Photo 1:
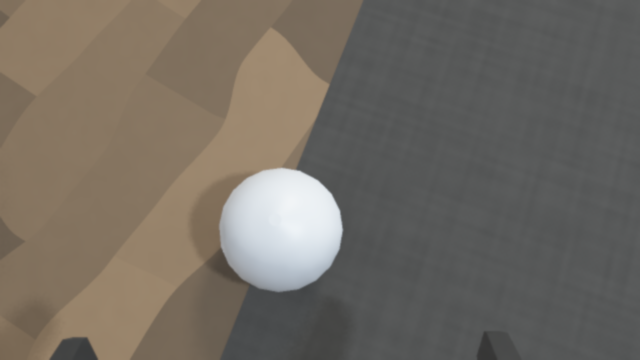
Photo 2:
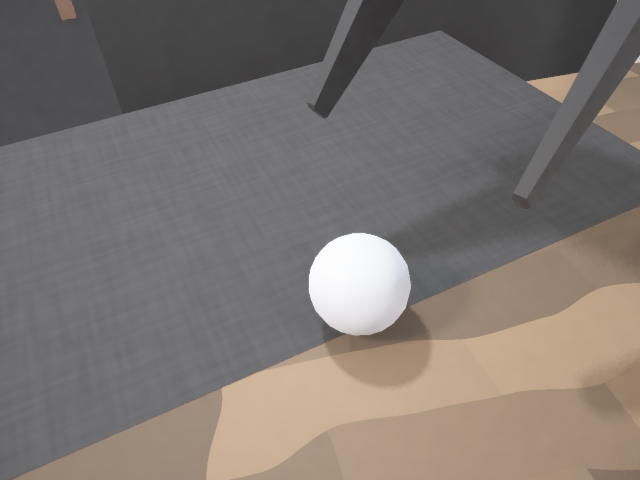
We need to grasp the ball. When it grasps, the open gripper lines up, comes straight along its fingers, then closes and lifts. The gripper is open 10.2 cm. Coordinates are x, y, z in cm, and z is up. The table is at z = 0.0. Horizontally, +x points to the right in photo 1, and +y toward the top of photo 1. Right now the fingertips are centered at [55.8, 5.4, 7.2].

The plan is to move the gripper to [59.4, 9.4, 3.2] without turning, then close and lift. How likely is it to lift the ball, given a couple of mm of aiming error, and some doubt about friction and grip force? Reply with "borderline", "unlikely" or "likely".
unlikely

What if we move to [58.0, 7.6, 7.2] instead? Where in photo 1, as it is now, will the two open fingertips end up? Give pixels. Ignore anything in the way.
[182, 265] and [554, 259]
